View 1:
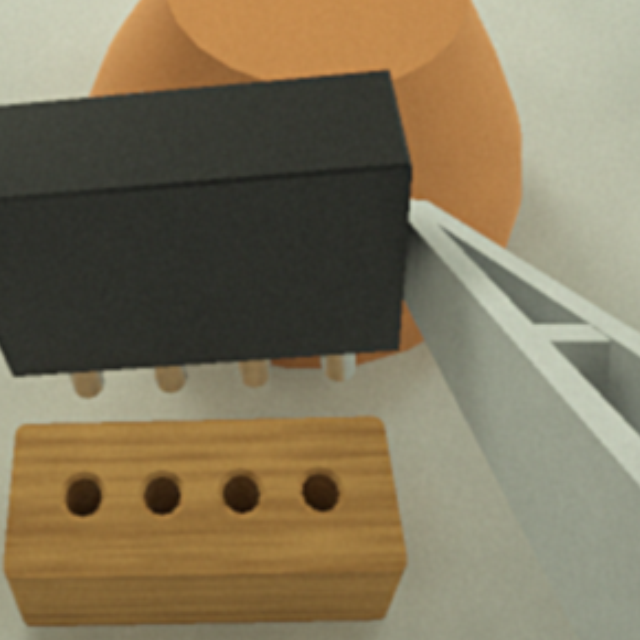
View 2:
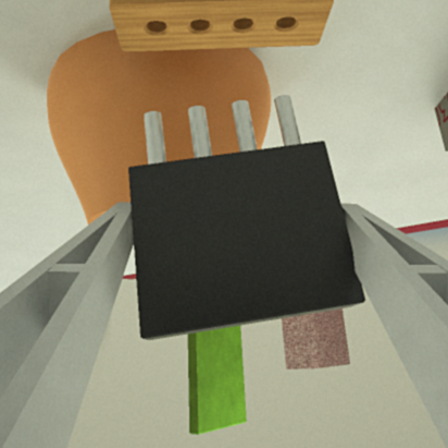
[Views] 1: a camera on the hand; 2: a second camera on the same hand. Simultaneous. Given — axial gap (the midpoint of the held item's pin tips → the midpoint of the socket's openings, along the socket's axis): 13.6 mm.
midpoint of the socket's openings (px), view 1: (201, 493)
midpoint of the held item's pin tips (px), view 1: (212, 374)
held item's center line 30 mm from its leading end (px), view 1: (176, 189)
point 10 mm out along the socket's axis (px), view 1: (201, 451)
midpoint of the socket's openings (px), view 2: (221, 26)
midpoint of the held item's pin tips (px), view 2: (218, 106)
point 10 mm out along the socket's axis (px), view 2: (224, 73)
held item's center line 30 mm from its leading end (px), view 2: (245, 276)
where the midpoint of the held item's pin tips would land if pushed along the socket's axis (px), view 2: (214, 43)
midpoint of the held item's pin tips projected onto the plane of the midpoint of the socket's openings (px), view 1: (211, 435)
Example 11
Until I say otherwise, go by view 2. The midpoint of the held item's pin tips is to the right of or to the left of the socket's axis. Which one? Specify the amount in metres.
left, 0.002 m
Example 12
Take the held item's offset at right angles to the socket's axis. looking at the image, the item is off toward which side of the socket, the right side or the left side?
the left side
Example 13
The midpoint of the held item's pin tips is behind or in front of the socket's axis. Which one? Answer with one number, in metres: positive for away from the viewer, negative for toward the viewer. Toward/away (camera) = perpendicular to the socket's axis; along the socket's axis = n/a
0.006
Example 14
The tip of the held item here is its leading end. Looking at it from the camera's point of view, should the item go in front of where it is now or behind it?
front
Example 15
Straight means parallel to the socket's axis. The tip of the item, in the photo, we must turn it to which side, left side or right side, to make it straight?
right
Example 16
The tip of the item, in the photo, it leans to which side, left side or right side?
left
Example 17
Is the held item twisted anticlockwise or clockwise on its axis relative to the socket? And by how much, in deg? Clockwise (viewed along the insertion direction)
0°
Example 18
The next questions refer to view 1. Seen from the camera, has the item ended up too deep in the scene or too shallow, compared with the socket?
Too deep
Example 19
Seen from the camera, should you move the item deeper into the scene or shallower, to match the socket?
Shallower
